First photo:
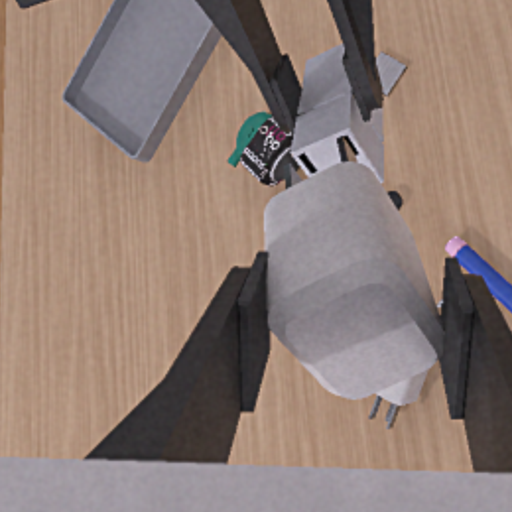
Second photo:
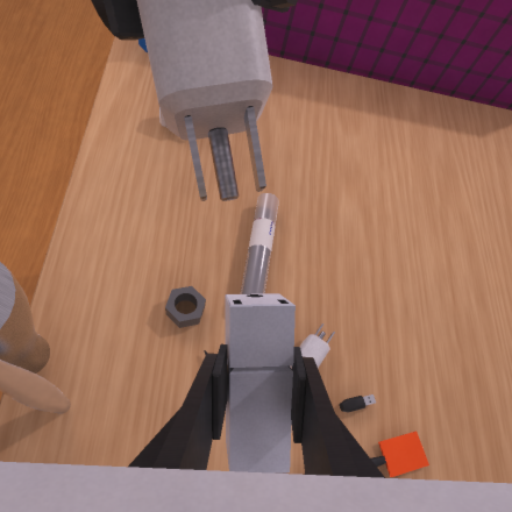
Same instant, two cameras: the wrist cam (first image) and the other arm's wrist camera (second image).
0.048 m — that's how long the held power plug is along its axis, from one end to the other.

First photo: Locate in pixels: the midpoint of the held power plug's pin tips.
(331, 177)

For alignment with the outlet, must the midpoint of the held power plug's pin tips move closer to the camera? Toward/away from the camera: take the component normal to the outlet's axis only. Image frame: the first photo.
No

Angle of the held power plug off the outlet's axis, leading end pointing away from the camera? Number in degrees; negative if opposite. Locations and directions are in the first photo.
6

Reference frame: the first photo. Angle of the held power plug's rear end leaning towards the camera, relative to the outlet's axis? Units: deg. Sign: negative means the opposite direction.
6

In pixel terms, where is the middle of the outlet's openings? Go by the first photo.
(338, 168)

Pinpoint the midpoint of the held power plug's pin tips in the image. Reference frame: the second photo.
(231, 197)

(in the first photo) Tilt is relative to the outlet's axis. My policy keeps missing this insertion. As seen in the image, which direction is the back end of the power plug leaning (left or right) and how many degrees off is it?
Right, 9 degrees

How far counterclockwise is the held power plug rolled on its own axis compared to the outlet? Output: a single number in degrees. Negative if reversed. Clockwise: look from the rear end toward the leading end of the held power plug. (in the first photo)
-1

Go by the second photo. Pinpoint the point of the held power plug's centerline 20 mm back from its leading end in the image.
(214, 103)

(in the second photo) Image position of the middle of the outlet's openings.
(257, 298)

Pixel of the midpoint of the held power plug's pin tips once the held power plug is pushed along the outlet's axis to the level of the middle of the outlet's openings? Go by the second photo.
(231, 309)

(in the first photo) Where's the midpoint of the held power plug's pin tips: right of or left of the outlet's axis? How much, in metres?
0.0014 m left

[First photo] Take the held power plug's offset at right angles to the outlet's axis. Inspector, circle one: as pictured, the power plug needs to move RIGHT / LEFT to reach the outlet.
Right

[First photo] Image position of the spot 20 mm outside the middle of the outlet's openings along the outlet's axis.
(334, 219)

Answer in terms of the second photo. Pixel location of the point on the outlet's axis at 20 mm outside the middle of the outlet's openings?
(258, 227)

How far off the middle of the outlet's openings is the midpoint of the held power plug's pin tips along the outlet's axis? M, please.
0.0263 m

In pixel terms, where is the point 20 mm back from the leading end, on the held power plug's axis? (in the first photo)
(342, 235)

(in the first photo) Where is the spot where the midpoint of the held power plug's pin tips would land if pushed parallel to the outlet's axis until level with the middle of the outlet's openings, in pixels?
(337, 110)
